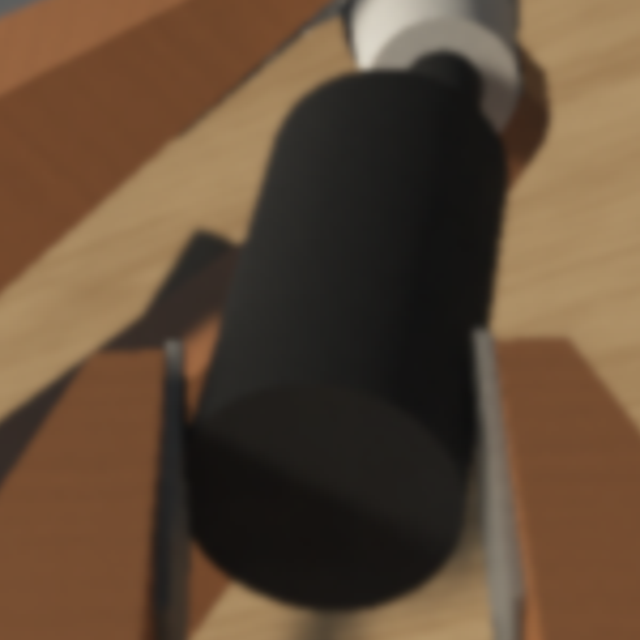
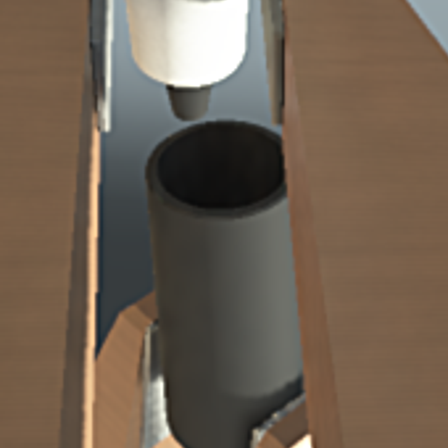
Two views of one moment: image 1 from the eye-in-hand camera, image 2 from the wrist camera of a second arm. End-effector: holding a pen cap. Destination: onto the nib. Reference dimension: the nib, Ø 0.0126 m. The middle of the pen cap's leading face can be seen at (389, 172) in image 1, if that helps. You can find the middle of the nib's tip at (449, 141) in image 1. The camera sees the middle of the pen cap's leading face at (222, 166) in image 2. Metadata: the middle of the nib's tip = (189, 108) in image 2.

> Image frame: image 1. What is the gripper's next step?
Swing the pen cap's rear end 8.9 degrees right and 4.5 degrees to the near side, pivoting on its leading end. Shift the pen cap 4.3 mm right and 0.9 mm to the far side. Then guide it straight on.
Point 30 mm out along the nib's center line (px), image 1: (478, 352)
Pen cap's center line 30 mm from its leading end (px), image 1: (334, 435)
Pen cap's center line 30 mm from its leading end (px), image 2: (233, 371)
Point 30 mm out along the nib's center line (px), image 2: (195, 285)
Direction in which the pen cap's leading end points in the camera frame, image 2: [-0.05, -0.87, -0.49]
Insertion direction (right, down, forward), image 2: [-0.02, -0.78, -0.63]
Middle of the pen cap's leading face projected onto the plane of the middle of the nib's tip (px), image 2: (221, 128)
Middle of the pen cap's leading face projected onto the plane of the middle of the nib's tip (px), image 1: (386, 136)
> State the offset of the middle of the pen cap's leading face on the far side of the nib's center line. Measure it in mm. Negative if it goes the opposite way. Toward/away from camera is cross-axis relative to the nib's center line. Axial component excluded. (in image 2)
-3.0
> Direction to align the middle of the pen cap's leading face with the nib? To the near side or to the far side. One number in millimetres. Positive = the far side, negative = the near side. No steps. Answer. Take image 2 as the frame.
3.0
